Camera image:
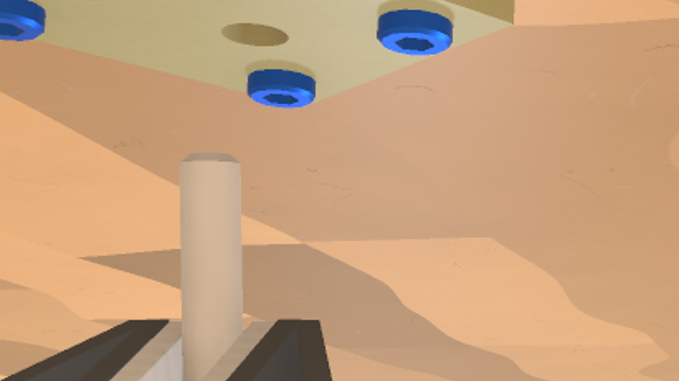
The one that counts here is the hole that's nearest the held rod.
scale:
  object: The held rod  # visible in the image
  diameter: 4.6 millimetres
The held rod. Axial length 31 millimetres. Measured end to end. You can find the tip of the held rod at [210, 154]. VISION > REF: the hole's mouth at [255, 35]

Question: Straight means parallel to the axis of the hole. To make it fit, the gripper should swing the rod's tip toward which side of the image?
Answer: Right
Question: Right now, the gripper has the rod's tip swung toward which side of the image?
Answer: Left
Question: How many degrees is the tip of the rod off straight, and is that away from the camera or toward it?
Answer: 10°, toward the camera
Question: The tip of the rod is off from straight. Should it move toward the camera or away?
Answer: away
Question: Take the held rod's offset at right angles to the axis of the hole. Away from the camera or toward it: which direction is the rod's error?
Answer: Away from the camera.
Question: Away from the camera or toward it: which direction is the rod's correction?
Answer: Toward the camera.
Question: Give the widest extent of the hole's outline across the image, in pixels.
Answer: 68 px
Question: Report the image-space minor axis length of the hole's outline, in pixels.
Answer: 22 px
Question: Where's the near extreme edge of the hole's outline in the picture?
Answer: [256, 23]
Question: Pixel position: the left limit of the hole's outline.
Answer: [220, 31]
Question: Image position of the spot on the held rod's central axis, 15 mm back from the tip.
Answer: [212, 340]
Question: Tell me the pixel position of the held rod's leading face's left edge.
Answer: [188, 154]
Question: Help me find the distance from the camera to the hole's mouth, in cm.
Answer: 12.1 cm
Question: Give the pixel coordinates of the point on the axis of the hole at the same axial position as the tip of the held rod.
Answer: [247, 151]
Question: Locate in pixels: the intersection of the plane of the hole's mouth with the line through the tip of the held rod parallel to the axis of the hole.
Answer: [217, 38]
